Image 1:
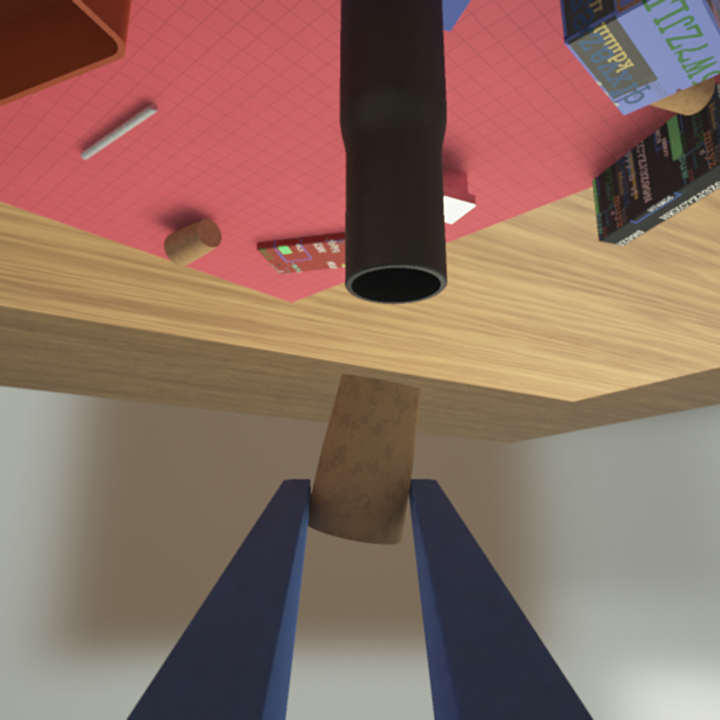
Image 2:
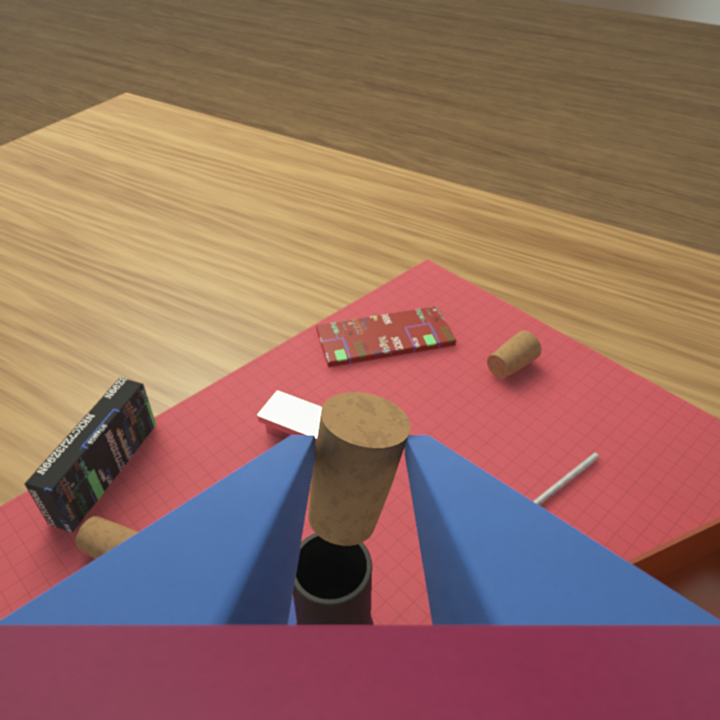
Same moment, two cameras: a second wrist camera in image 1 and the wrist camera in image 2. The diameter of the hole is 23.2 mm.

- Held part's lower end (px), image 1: (381, 381)
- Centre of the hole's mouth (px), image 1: (395, 286)
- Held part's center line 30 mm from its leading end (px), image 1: (358, 502)
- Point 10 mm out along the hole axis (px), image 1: (396, 322)
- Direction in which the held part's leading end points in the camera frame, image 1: [0.19, -0.98, 0.07]
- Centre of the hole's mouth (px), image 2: (330, 565)
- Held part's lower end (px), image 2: (341, 519)
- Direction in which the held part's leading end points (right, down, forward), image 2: [-0.19, 0.84, 0.50]
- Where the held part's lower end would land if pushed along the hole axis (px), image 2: (343, 564)
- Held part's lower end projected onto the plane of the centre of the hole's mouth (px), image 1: (380, 286)
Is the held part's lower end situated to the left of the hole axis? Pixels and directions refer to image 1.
Yes
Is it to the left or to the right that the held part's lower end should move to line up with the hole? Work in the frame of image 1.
Right
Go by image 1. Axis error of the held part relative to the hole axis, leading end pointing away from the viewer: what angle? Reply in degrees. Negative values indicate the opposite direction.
-12
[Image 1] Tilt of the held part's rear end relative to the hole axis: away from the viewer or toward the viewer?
Away
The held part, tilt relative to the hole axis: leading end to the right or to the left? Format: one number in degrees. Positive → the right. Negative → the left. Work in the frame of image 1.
11
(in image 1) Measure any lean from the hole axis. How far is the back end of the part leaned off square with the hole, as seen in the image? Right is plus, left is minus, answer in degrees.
-11°
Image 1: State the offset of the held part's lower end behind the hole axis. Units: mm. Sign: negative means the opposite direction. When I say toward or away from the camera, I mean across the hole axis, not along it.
0.1
